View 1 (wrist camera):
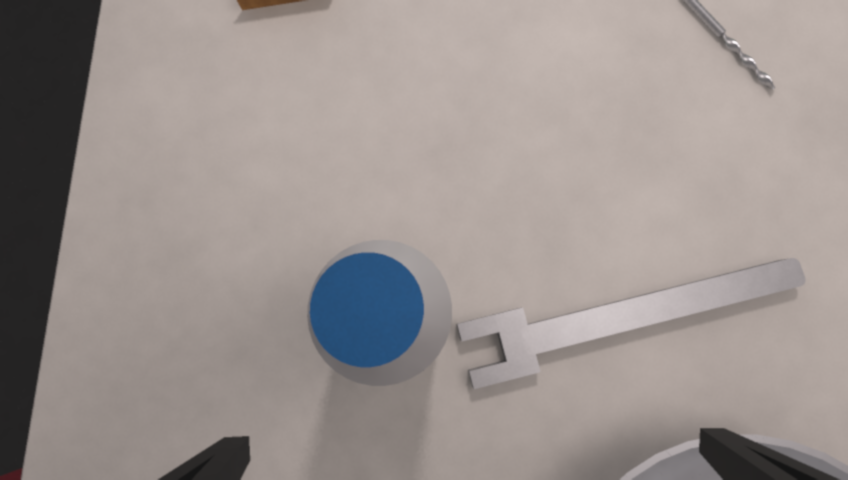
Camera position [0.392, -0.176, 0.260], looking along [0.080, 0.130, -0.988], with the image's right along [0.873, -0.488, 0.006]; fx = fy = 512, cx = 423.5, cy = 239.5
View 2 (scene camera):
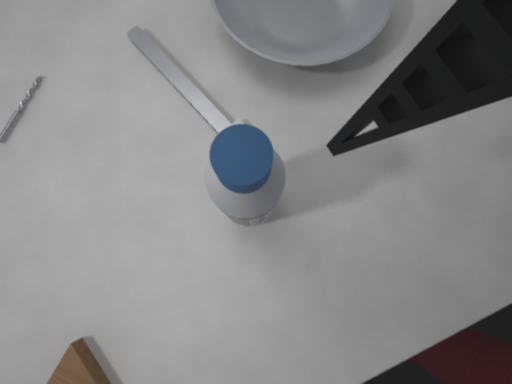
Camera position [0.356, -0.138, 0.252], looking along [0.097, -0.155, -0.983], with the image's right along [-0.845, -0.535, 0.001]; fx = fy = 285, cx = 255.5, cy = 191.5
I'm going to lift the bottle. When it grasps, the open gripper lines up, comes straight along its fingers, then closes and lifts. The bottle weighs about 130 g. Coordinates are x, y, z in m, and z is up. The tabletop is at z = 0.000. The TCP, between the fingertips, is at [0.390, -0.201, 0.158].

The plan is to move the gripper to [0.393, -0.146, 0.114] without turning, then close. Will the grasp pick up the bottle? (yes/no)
no

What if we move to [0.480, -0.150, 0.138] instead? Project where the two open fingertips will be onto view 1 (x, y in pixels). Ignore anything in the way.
[505, 62] and [836, 59]

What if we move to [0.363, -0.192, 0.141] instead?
[148, 451] and [533, 444]

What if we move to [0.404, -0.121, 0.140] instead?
[181, 101] and [527, 97]
